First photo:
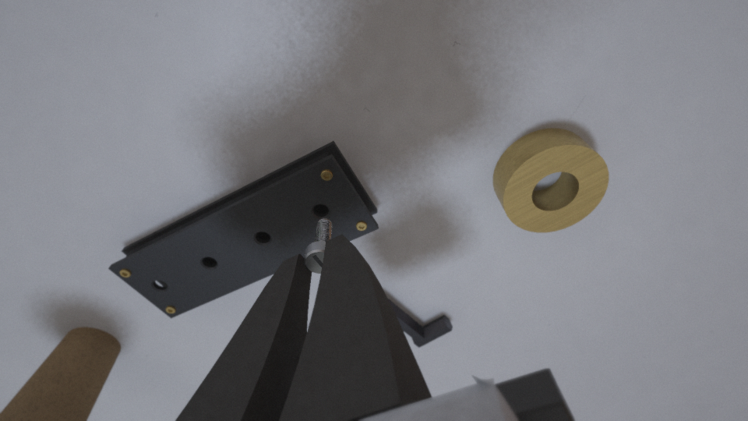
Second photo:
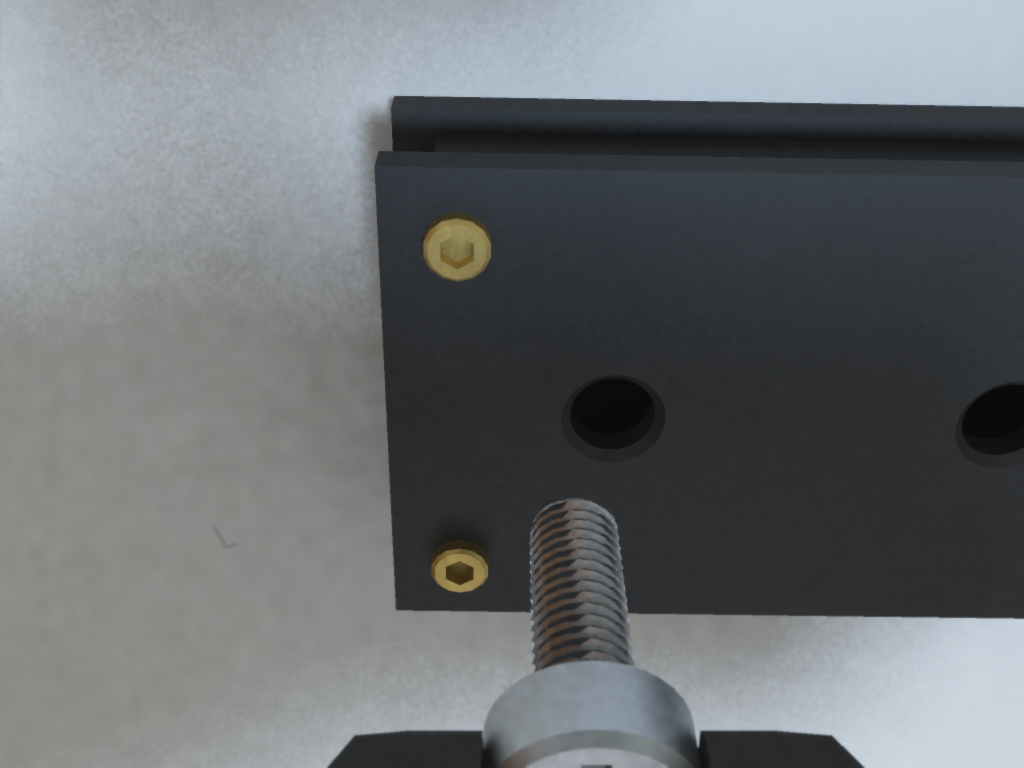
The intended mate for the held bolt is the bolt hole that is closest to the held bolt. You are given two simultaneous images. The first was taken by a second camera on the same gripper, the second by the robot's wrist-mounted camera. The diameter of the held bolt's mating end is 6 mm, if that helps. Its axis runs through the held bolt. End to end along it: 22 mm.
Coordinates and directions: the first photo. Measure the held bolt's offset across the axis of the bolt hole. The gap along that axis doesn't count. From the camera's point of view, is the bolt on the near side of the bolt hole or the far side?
The near side.
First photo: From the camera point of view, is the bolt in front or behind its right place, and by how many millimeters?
In front, 2.9 mm
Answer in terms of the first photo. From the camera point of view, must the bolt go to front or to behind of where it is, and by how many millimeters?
To behind, 2.9 mm
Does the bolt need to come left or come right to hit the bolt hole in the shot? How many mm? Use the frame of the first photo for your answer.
Left, 2.2 mm
